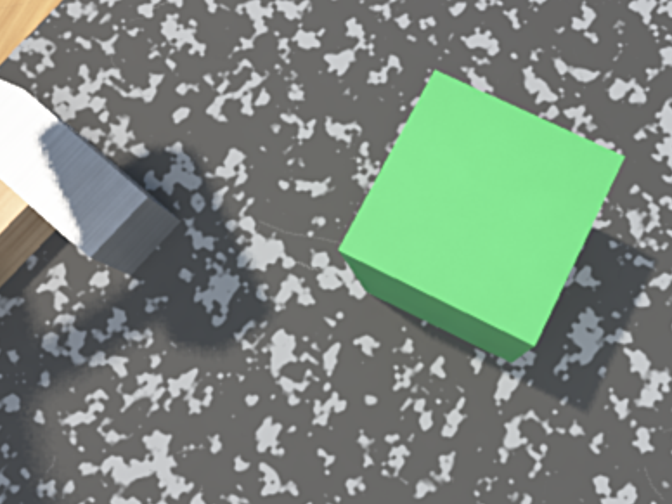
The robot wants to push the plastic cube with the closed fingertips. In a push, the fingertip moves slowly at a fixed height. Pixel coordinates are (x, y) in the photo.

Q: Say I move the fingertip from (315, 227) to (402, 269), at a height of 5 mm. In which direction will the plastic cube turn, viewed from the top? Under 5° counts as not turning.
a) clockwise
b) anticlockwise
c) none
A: b

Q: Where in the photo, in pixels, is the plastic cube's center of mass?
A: (477, 232)
